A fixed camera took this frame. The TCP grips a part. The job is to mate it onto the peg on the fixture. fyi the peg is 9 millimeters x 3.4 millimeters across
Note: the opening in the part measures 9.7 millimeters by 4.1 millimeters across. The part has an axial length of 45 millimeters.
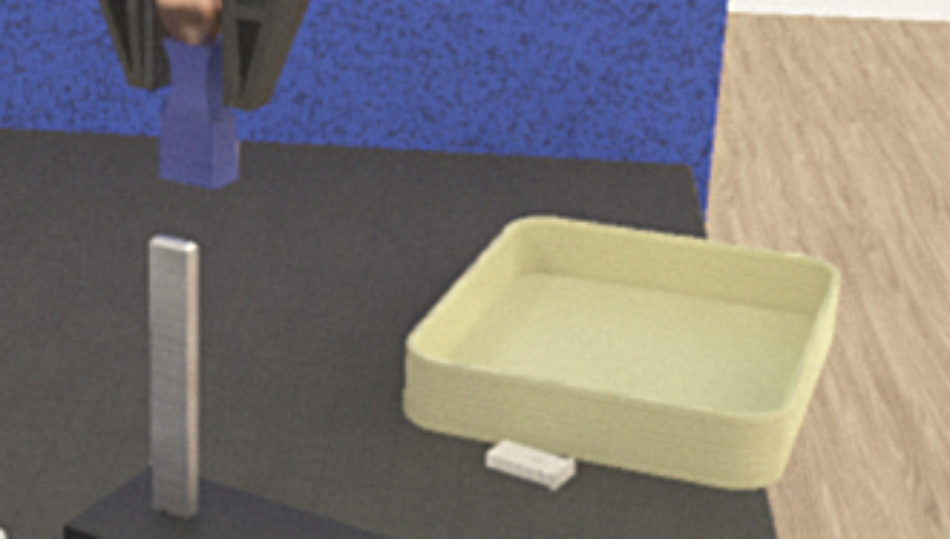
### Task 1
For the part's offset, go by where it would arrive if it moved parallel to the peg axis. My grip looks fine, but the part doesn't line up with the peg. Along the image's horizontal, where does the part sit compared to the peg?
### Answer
To the right of it.
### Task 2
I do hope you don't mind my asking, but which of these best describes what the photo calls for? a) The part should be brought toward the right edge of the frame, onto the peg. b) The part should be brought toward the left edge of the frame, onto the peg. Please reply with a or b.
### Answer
b
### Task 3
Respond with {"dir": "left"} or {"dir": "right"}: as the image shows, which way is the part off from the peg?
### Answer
{"dir": "right"}
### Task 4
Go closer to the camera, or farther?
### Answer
Closer.
